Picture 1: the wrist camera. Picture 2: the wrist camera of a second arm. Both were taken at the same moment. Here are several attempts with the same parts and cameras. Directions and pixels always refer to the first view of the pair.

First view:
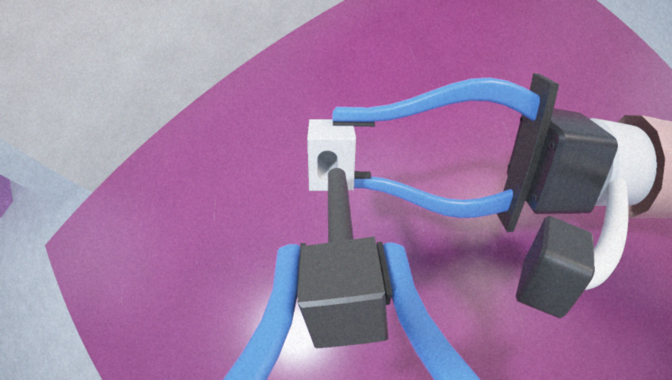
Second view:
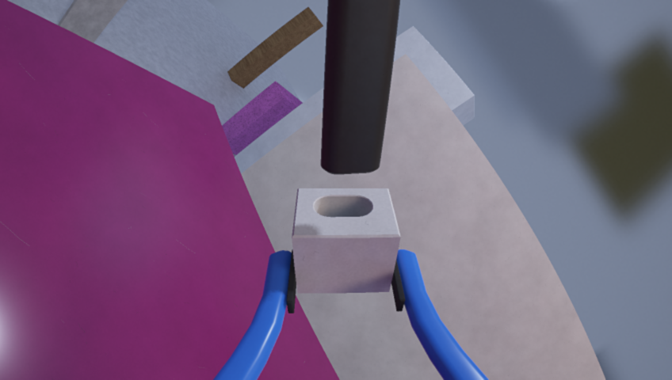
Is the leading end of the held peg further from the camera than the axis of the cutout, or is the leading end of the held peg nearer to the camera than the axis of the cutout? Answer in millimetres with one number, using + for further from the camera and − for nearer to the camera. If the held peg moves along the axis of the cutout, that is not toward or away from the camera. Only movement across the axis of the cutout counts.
-1

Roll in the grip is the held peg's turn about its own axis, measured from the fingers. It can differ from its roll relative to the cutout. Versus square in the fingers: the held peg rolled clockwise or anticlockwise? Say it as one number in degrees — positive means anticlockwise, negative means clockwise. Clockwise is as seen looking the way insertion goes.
9

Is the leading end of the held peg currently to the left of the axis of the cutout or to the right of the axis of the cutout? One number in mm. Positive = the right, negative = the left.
5

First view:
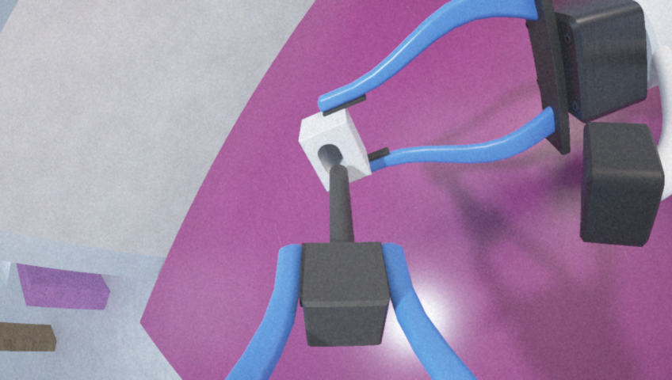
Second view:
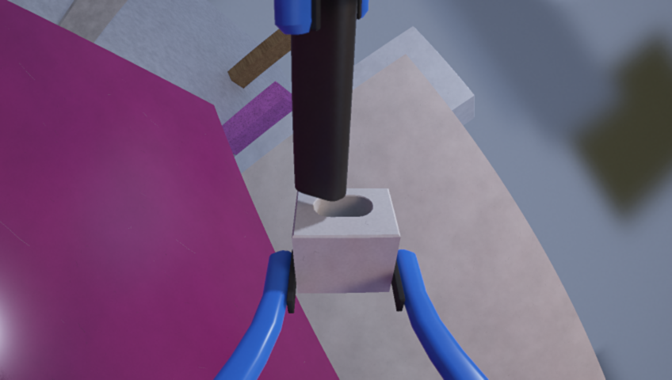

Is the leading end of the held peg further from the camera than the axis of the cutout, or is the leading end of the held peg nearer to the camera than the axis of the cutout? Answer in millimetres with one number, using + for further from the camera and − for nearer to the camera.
6

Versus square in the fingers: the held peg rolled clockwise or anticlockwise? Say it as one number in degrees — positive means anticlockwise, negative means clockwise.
1

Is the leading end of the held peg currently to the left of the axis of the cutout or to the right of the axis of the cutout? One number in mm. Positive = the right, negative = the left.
2

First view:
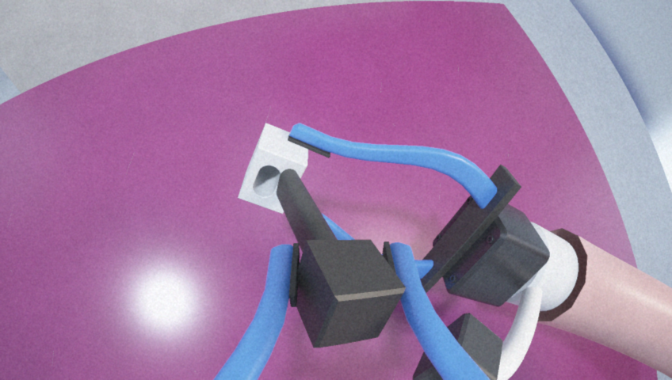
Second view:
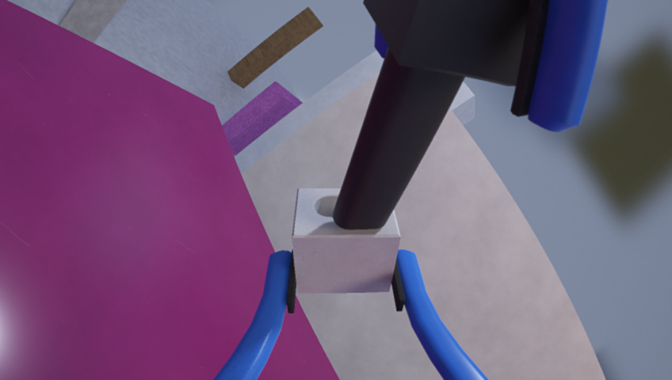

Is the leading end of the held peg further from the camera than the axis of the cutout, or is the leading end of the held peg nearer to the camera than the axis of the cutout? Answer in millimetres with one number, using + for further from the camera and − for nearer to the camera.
-2

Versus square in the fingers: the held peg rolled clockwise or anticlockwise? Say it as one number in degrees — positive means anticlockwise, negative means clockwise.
-16

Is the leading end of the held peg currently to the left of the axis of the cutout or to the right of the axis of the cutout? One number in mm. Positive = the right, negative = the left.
9

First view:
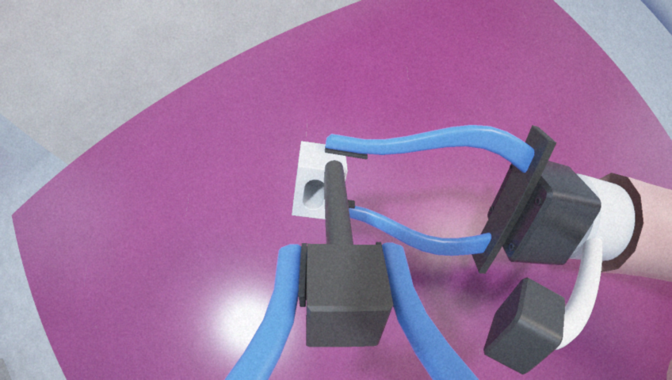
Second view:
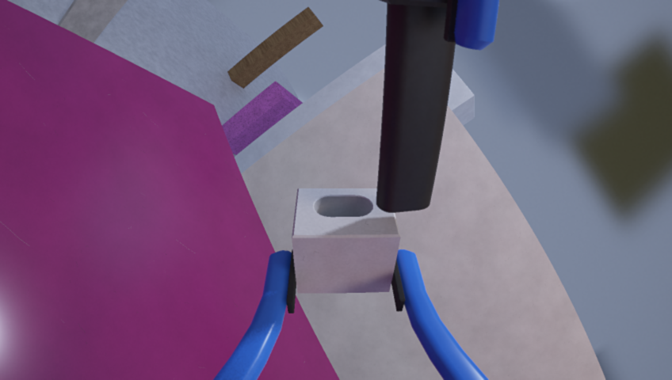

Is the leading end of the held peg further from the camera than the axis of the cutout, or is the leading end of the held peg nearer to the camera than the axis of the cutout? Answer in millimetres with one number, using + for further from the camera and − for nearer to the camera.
-15

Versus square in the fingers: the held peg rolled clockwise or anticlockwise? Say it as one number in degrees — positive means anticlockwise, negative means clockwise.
-4

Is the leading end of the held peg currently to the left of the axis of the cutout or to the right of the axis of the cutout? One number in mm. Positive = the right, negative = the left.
9

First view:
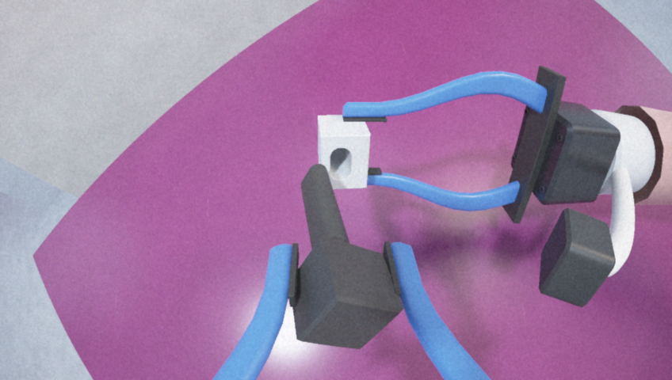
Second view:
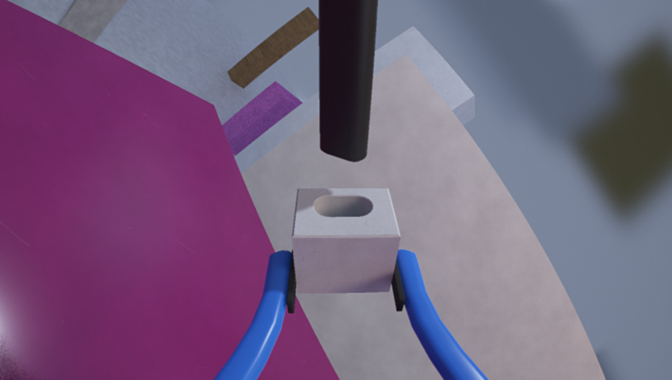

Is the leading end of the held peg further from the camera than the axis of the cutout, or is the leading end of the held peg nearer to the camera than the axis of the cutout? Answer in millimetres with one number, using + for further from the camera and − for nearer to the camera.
-2

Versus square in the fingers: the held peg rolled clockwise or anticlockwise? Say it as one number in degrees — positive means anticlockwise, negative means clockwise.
-30

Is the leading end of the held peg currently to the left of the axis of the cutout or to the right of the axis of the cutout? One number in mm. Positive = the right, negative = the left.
-13
